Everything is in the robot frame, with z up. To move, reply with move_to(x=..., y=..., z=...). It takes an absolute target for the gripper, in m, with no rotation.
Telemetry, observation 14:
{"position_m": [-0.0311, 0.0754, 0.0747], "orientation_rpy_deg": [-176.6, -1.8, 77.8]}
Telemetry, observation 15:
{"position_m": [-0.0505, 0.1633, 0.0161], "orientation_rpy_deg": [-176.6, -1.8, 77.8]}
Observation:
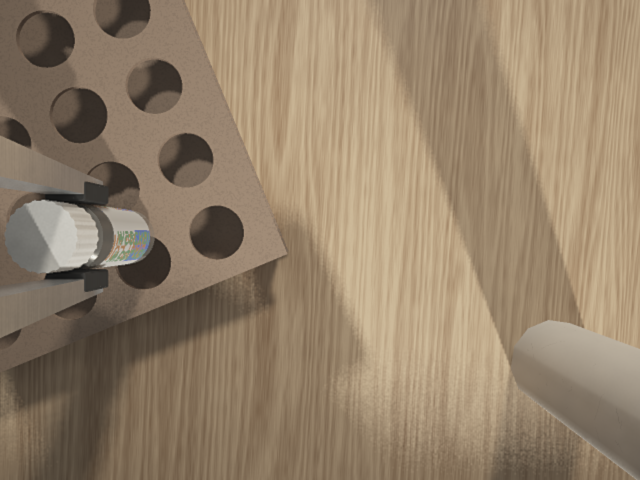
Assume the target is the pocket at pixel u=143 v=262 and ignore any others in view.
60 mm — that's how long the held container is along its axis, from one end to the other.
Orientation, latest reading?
[-176.6, -1.8, 77.8]

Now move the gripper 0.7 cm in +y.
move_to(x=-0.0505, y=0.1703, z=0.0161)
